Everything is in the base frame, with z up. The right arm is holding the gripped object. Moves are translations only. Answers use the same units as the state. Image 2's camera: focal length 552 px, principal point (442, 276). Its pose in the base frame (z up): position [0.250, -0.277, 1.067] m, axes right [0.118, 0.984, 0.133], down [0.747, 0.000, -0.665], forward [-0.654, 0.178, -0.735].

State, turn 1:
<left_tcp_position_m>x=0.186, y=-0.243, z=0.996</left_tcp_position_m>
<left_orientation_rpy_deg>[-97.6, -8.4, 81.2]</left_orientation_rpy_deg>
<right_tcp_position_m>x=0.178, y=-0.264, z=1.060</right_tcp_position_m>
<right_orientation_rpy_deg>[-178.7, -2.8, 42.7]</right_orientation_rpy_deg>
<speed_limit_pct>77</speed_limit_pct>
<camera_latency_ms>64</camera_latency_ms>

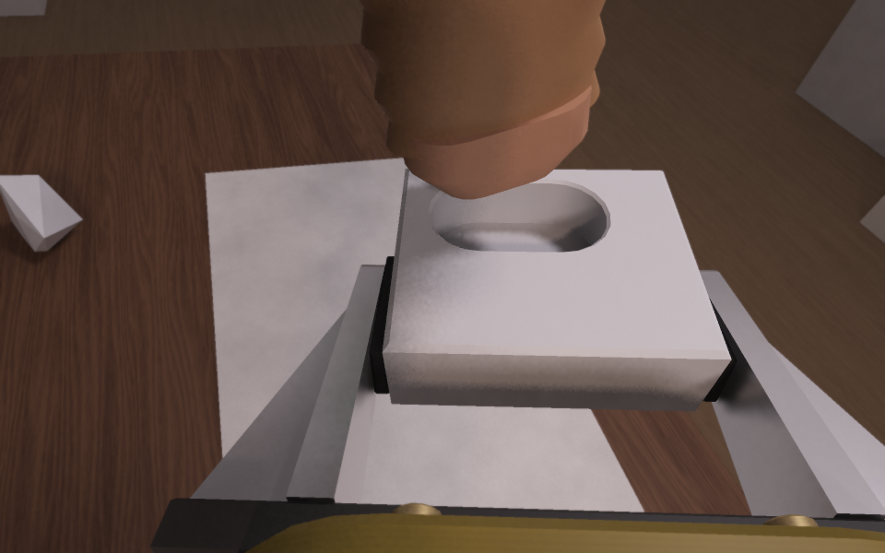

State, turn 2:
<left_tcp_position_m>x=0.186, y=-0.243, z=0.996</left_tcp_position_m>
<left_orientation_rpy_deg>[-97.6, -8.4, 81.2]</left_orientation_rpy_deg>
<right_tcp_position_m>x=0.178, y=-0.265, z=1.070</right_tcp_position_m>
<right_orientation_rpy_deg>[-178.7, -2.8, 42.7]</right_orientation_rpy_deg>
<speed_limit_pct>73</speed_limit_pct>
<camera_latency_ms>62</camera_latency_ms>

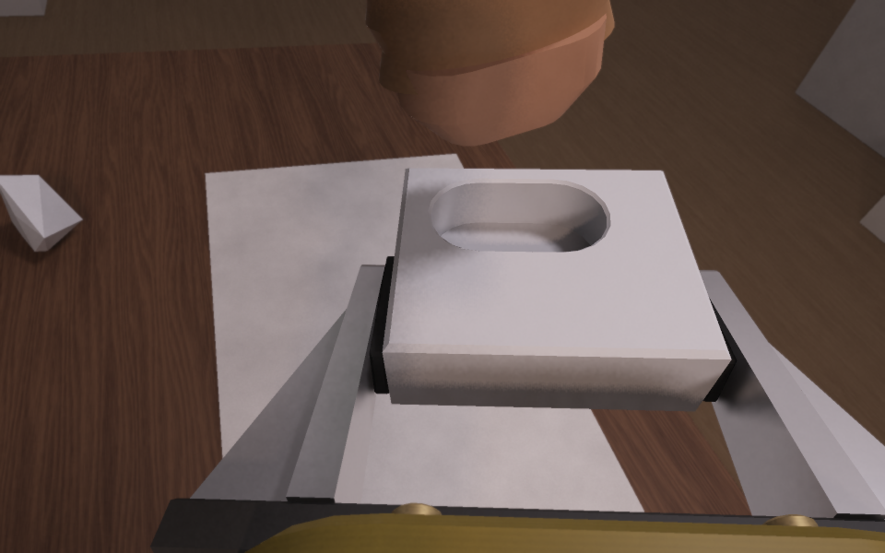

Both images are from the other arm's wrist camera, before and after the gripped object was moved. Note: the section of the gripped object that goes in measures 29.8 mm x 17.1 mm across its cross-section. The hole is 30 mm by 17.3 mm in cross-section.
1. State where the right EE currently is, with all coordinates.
x=0.178, y=-0.265, z=1.070
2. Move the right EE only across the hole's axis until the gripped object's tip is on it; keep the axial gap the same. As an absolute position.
x=0.182, y=-0.262, z=1.071
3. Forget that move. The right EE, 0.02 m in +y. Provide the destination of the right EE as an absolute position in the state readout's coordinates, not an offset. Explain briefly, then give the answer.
Now at x=0.178, y=-0.265, z=1.070
Move by x=0.000, y=0.020, z=0.000
x: 0.178 + 0.000 = 0.178
y: -0.265 + 0.020 = -0.245
z: 1.070 + 0.000 = 1.070
Answer: x=0.178, y=-0.245, z=1.070
